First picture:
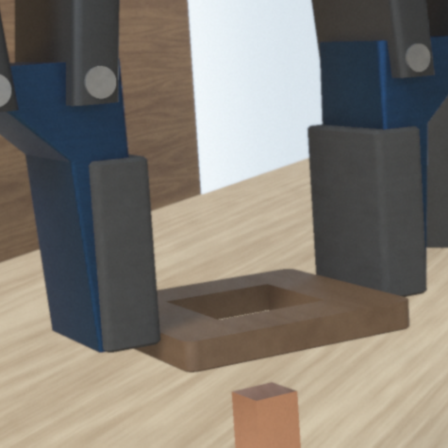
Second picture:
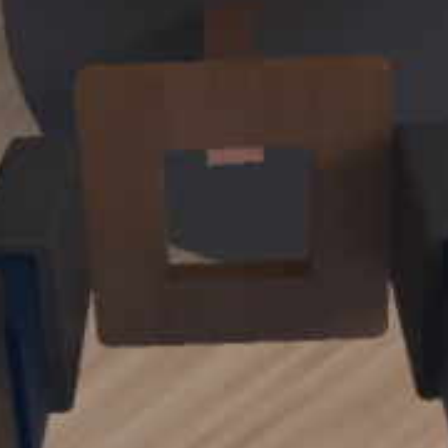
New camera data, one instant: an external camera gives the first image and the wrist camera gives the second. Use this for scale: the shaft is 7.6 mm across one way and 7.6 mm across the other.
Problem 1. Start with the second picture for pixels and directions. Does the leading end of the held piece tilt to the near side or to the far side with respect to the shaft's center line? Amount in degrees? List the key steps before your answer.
Leading end at (237, 198)
10 mm back along its center line: (238, 235)
If it were straight, that would be at (238, 235)
The difference has a component of 0.0 px to the far side
At about 7.03 px/mm, that's 0.0 / 7.03 = 0.0 mm
Its back end leans asin(0.0 / 10) = 0° that way
Answer: 0 degrees
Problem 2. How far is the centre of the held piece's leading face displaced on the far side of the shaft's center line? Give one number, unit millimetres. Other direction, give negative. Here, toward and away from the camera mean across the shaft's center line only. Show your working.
The second picture: leading end at (237, 198), shaft at (233, 137)
The first picture: leading end at (246, 328), shaft at (264, 391)
Let g be the gap along the axis, d the offset away from the second picture's camera, and s the offset to the right in the second picture
s ≈ 0.2 mm
In the second picture it looks 8.0 mm out along the axis: 0.42 g + 0.91 d = 8.0
In the first picture it looks 10.2 mm out along the axis: 0.96 g + 0.24 d - 0.12 s = 10.2
Solving: g = 9.6 mm, d = 4.4 mm
Answer: +4.4
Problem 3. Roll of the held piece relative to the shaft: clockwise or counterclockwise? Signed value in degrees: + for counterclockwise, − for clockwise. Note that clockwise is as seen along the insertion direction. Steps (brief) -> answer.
Across its leading end, its midline runs from (88, 204) to (386, 193)
Matched to the shaft, that would run from (89, 211) to (386, 186)
So it's rolled about 3° clockwise
Answer: -3
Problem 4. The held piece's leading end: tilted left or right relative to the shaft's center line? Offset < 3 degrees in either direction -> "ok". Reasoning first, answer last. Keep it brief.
Leading end at (237, 198)
10 mm back along its center line: (238, 235)
If it were straight, that would be at (238, 235)
The difference has a component of 0.0 px right
At about 8.03 px/mm, that's 0.0 / 8.03 = 0.0 mm
Its back end leans asin(0.0 / 10) = 0° that way
Answer: ok
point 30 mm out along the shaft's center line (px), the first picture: (252, 205)
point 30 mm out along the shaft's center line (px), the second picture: (237, 246)
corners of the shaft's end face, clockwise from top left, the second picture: (203, 114), (259, 109), (263, 160), (208, 165)
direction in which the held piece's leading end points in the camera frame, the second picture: [-0.01, -0.46, 0.89]
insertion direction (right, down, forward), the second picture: [-0.01, -0.46, 0.89]
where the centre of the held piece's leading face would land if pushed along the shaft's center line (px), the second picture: (236, 167)
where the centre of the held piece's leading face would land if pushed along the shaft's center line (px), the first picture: (249, 386)
